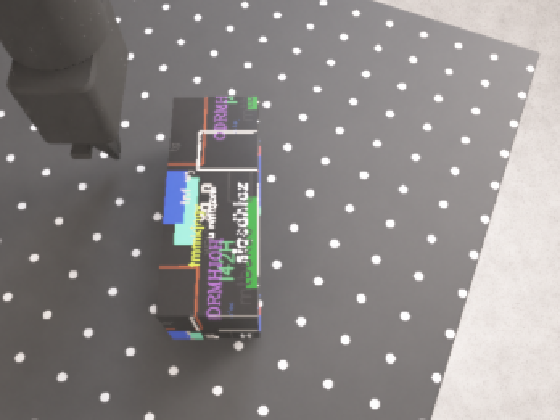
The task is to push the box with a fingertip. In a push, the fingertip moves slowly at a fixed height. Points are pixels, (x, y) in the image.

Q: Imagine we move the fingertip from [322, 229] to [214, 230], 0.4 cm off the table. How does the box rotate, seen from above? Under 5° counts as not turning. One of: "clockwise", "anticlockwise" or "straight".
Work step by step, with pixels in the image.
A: In the image, it goes mostly left.
The center of mass is at [216, 215]. Projected to the push's height, it's at [219, 230].
The push's line passes through the center of mass.
Pushing left, through the center of mass, slides it with almost no turn.
Answer: straight
